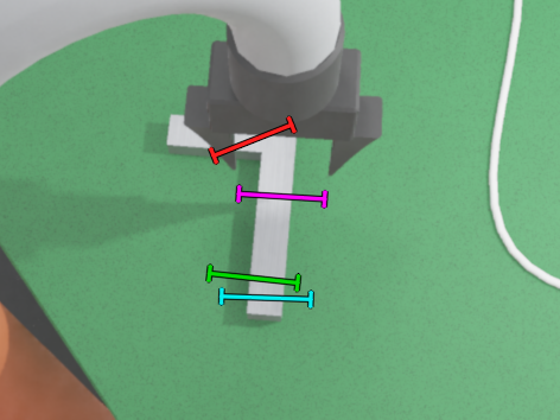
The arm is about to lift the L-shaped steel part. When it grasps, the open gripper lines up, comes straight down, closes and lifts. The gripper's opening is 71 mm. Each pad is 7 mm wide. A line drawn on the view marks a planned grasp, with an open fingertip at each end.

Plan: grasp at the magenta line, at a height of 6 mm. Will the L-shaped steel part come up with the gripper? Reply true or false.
true
